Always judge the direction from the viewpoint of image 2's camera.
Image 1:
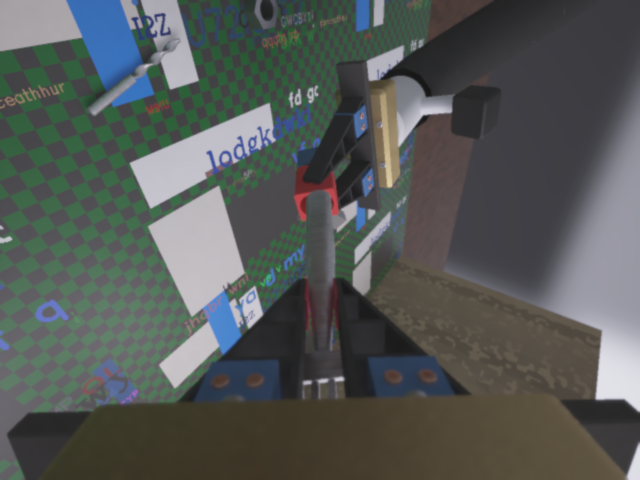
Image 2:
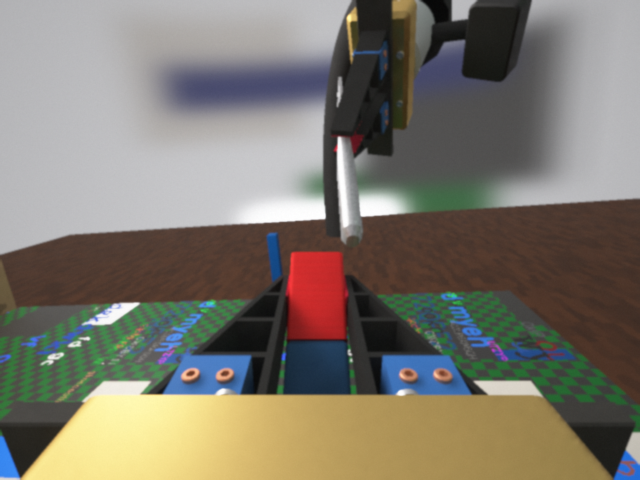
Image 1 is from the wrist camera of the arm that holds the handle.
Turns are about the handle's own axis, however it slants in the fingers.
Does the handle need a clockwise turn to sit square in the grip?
no
